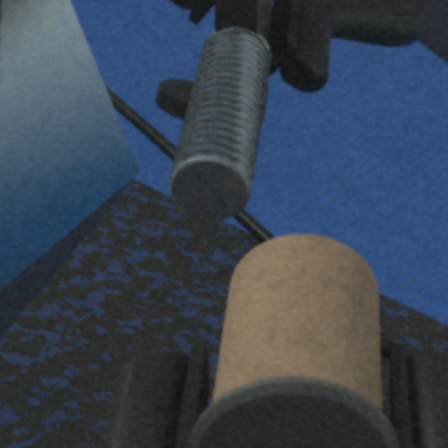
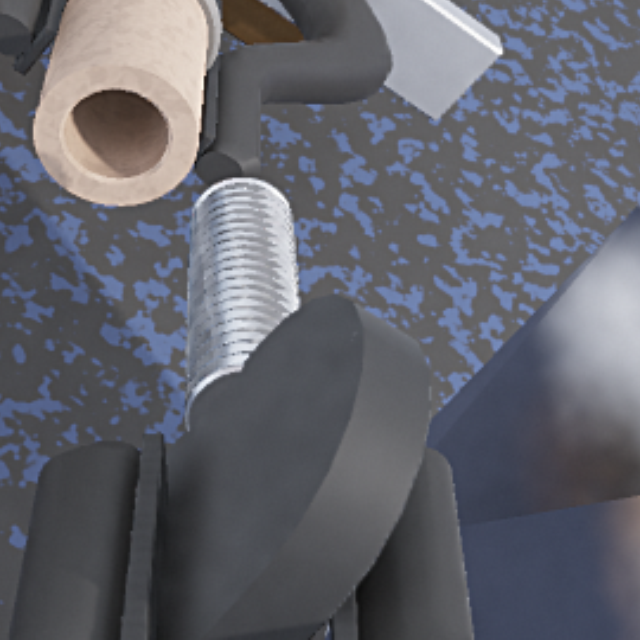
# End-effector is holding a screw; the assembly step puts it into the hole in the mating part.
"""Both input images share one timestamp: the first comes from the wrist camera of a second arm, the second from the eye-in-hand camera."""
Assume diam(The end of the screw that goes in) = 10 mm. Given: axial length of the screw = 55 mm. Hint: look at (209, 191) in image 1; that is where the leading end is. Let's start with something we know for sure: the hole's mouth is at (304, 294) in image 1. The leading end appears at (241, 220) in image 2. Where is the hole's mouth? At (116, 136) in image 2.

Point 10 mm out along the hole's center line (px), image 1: (307, 240)
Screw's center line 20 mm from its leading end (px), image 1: (228, 96)
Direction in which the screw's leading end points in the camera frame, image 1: [-0.03, 0.54, -0.84]
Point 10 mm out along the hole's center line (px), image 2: (106, 191)
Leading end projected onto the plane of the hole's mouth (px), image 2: (243, 156)
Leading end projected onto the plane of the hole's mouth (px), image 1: (197, 250)

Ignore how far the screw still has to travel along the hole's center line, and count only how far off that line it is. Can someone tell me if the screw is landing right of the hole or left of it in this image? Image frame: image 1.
It's landing left of it.

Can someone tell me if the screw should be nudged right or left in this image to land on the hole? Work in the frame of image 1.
It should be nudged right.

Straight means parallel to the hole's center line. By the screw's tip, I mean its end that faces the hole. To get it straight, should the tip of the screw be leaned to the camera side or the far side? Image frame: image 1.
Lean it 5° to the camera side.

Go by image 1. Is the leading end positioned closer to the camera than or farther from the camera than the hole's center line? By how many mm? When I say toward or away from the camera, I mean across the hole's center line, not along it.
4.4 mm closer
